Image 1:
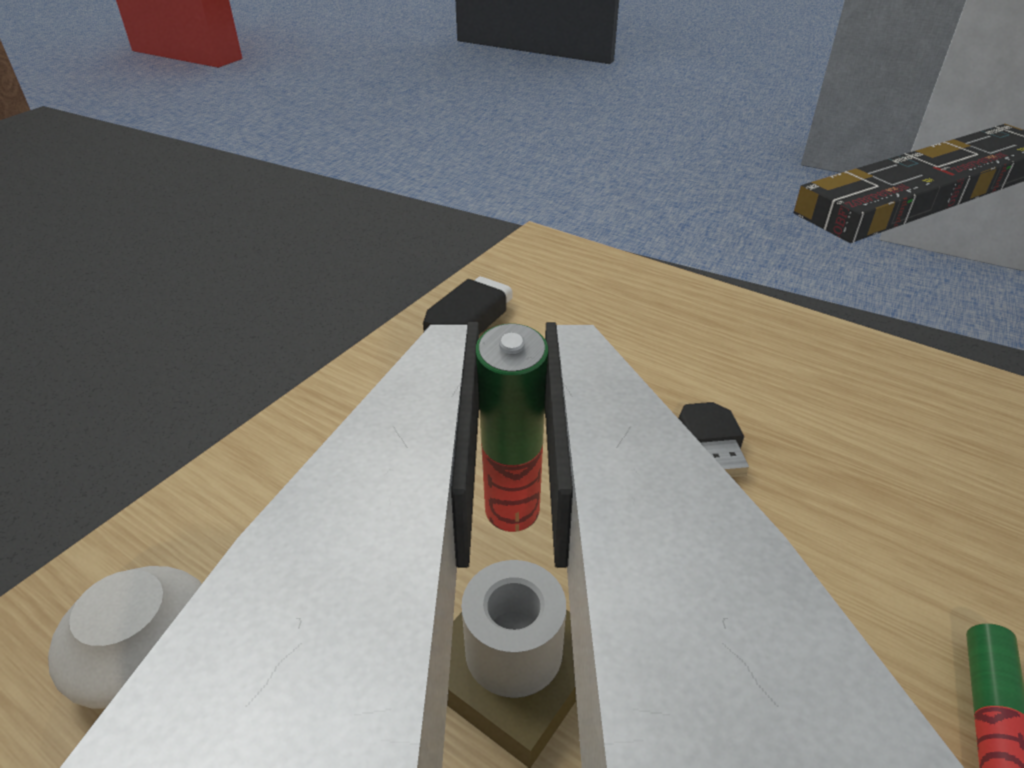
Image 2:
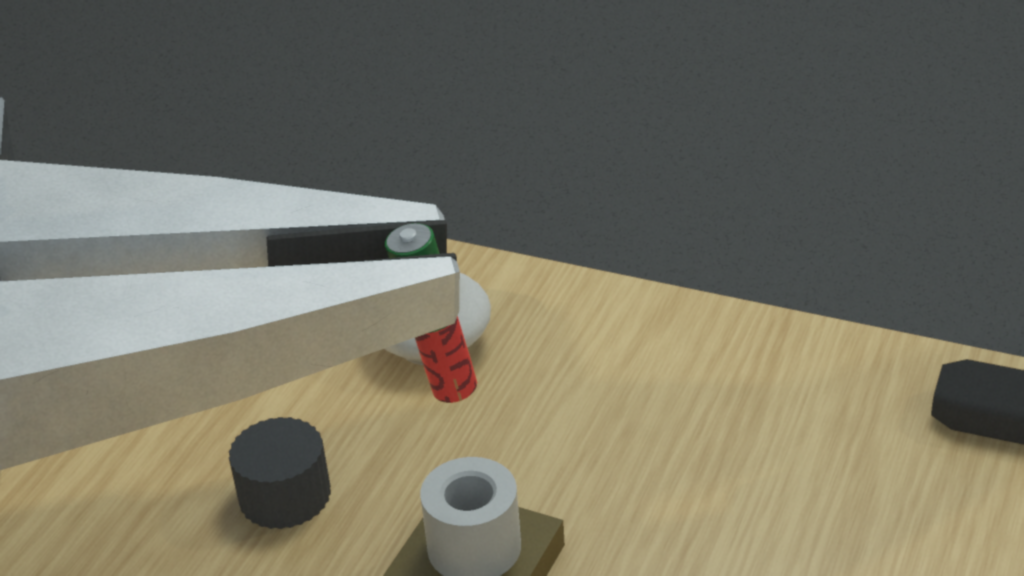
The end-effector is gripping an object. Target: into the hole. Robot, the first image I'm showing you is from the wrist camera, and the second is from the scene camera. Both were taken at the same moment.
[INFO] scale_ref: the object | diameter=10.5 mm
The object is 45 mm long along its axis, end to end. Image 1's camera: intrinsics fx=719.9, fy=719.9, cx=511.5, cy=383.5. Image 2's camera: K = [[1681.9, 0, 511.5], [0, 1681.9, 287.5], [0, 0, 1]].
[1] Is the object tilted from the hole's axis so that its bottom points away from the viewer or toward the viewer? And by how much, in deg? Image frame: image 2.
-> Away, 1°
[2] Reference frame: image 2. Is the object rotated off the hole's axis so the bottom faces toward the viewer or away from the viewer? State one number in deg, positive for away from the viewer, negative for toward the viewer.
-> 1
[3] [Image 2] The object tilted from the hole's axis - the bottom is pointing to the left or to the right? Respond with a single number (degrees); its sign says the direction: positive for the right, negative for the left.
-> 8
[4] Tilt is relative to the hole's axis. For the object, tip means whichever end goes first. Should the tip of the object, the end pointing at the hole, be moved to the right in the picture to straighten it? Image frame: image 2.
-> No
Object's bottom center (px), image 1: [512, 508]
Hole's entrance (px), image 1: [513, 603]
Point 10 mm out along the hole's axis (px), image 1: [513, 576]
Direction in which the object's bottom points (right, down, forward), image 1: [0.00, 0.66, 0.75]
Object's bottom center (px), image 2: [455, 387]
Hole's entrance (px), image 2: [468, 490]
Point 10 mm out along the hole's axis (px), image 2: [465, 460]
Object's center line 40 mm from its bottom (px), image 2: [413, 252]
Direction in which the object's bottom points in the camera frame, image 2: [0.20, 0.75, 0.62]
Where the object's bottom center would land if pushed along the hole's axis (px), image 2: [466, 490]
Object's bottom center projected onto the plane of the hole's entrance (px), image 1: [512, 605]
